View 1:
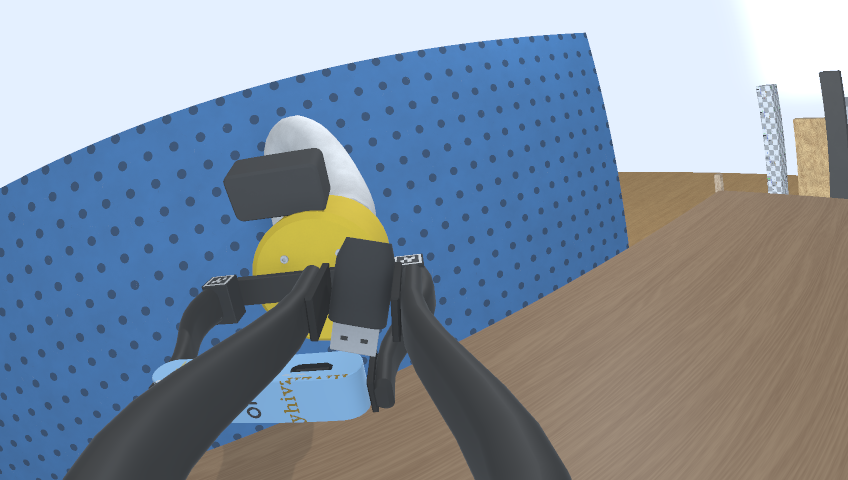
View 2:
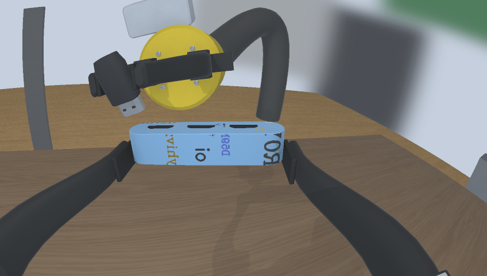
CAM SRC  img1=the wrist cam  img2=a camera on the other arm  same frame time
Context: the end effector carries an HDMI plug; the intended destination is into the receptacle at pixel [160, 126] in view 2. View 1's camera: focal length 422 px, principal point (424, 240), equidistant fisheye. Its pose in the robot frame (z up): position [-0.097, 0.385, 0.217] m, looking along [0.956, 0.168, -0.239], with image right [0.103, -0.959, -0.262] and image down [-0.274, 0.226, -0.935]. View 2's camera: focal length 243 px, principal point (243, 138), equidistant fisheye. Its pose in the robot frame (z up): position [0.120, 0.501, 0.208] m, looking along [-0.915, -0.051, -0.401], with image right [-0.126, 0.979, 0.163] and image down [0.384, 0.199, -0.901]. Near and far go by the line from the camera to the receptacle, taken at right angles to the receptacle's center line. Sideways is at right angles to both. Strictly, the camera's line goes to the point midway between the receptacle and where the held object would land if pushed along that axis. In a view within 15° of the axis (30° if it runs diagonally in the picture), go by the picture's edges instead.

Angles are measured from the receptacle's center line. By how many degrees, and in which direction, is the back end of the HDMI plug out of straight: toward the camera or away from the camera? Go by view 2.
8°, toward the camera

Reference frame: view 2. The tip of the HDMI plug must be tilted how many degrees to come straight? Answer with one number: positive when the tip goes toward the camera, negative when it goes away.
+8°

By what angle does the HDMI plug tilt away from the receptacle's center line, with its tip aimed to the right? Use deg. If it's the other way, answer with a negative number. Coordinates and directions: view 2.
+20

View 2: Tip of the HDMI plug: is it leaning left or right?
Right.

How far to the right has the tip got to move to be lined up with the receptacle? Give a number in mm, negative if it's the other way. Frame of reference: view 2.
+13.0

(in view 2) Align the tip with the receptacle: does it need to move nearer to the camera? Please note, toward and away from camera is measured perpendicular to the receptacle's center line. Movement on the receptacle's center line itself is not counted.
Yes

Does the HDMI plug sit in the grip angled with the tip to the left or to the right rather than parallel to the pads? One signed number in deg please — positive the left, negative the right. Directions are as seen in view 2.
-10

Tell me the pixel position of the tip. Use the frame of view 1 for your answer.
(353, 351)

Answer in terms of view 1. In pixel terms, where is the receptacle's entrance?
(311, 367)

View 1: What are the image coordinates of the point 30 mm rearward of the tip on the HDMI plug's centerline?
(366, 254)

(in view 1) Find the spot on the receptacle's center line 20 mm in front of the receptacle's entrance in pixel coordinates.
(298, 312)

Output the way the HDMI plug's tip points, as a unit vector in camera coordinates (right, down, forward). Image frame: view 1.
[-0.15, 0.99, -0.01]

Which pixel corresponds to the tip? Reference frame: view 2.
(134, 112)

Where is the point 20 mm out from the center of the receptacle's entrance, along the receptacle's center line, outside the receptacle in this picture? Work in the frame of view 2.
(156, 89)

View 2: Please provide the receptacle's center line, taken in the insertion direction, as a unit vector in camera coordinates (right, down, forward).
[-0.01, 0.92, 0.39]

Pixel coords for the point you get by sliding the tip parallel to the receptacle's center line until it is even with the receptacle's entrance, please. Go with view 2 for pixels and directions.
(135, 124)

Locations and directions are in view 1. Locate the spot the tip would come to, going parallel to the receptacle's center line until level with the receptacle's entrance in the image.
(357, 370)
